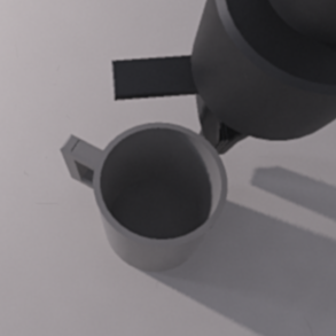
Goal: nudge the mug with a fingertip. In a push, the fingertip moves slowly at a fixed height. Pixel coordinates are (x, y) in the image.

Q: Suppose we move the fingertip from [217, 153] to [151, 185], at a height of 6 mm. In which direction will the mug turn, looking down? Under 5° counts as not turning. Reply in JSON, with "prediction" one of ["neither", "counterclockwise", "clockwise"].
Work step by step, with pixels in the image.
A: In the image, it goes mostly left.
The center of mass is at [147, 202]. Projected to the push's height, it's at [146, 215].
The push's line passes above the center of mass.
Pushing left, above the center of mass, turns it counterclockwise.
Answer: {"prediction": "counterclockwise"}
